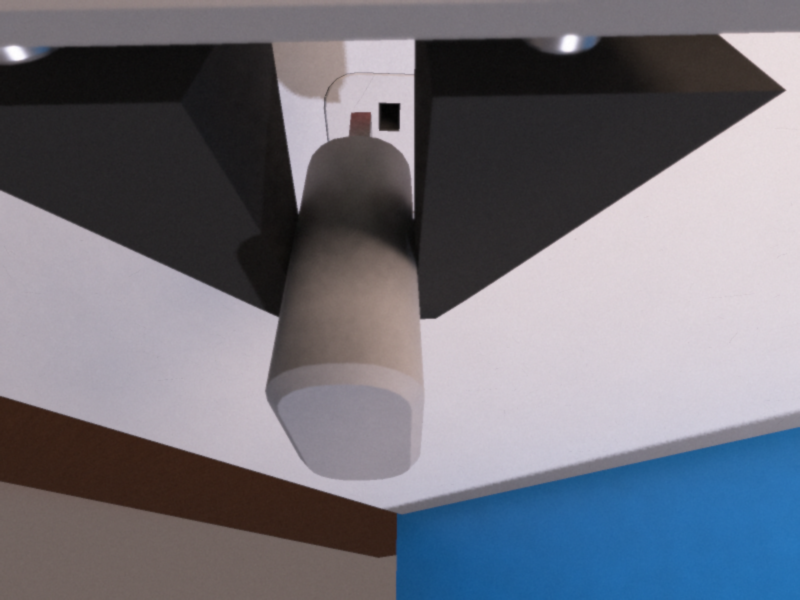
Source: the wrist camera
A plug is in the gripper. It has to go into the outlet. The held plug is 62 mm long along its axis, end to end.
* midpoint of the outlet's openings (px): (389, 152)
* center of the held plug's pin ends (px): (366, 171)
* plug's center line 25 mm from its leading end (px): (362, 250)
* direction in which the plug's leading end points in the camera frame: [-0.02, -0.78, 0.62]

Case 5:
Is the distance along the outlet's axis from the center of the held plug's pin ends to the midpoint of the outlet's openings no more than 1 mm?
no
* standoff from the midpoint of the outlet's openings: 3.50 cm
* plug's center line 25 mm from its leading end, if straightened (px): (357, 248)
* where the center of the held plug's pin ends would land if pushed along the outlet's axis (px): (374, 98)

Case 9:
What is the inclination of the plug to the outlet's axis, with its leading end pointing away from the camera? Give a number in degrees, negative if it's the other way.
-1

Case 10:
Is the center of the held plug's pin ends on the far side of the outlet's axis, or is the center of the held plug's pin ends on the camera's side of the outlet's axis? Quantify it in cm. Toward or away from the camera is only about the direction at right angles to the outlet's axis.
1.59 cm to the camera's side

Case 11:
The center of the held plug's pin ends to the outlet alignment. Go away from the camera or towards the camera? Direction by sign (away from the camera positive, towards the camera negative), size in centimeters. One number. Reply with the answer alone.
1.59

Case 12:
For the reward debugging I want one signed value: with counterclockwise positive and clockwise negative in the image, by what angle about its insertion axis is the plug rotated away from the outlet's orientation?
2°

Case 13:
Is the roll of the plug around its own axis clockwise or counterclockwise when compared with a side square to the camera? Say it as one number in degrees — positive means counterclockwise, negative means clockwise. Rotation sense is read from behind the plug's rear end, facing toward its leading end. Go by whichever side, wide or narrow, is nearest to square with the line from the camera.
6

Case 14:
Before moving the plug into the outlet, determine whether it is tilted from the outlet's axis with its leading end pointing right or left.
left
